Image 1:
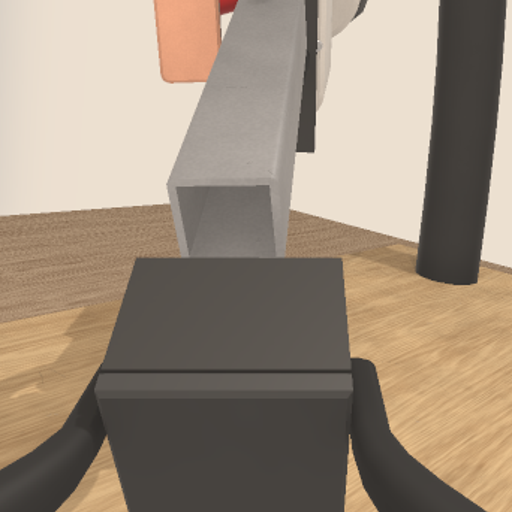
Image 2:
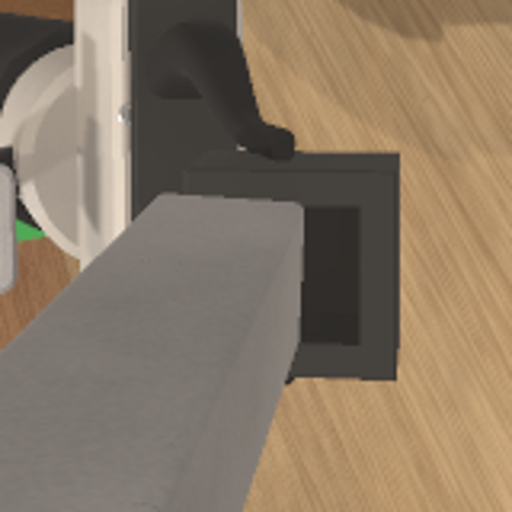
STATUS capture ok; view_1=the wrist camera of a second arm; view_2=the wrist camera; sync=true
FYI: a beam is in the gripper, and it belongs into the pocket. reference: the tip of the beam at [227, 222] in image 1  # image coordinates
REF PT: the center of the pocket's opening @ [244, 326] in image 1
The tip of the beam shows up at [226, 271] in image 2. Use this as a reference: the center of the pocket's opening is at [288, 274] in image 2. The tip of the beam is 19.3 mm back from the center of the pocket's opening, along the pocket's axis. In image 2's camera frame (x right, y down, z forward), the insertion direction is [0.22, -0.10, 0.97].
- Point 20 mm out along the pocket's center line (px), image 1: [251, 246]
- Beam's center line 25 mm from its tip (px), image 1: [244, 150]
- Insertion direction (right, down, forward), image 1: [0.00, 0.55, -0.83]
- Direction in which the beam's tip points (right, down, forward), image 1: [-0.05, 0.55, -0.83]
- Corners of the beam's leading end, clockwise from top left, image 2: [155, 192], [305, 203], [298, 350], [151, 336]
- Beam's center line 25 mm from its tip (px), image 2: [194, 325]
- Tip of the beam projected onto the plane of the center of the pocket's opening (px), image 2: [245, 245]
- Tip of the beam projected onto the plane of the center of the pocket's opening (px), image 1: [216, 299]
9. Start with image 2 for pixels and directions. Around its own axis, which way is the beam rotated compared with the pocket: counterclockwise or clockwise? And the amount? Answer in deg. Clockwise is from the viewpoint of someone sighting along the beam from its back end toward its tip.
2.9° clockwise
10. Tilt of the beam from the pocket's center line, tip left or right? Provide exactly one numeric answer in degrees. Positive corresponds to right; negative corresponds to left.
0.1
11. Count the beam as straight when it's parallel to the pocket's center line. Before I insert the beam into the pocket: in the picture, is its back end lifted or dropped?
Dropped
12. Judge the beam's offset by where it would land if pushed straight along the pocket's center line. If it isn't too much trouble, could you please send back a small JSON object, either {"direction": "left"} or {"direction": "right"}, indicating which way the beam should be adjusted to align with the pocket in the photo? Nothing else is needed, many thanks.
{"direction": "right"}
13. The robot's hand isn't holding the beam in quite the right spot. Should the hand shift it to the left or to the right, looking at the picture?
It should shift it to the right.
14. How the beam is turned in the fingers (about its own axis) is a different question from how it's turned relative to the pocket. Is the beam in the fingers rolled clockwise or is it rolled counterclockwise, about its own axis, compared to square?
Clockwise
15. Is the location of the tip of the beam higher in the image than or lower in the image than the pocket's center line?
Higher
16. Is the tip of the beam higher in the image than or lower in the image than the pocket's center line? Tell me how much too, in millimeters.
4.1 mm higher
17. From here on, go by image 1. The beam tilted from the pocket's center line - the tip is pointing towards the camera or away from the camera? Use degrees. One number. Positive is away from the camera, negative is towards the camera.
0.6
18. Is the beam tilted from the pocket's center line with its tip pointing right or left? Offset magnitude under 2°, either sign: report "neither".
Left
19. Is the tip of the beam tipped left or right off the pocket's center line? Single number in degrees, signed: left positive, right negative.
2.9
